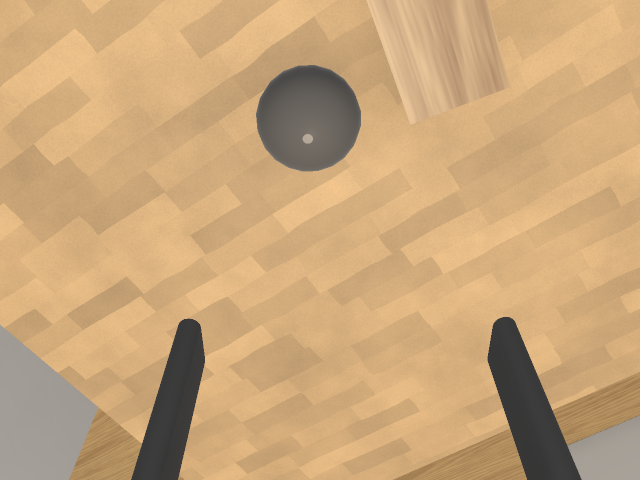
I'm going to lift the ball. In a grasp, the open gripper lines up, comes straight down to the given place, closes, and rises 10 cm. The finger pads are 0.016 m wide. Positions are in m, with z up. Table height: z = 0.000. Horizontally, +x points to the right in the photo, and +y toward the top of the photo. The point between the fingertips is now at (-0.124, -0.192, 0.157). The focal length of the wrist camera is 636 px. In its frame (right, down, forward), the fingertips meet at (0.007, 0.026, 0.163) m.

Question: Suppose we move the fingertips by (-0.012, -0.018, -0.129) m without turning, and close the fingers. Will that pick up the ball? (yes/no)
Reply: no

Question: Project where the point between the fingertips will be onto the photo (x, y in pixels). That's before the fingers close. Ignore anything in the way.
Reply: (309, 183)

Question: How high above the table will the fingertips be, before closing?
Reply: 0.027 m

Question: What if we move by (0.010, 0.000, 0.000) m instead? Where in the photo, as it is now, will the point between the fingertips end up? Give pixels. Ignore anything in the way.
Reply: (386, 340)

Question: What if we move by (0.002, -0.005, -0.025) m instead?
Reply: (348, 299)
